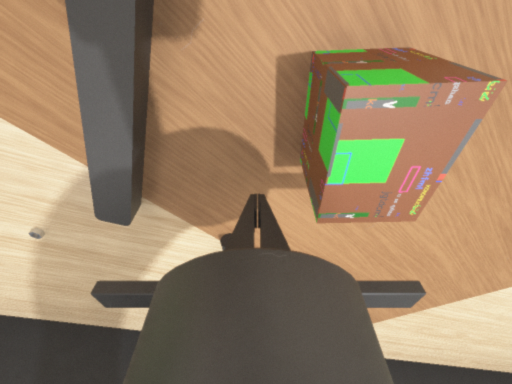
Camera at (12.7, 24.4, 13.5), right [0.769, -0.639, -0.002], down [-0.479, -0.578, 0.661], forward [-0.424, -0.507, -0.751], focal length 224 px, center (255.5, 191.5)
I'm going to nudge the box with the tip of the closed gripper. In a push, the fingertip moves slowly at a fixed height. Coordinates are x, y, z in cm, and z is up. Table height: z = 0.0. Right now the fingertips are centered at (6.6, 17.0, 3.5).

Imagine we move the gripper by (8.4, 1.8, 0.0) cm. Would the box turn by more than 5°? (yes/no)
yes
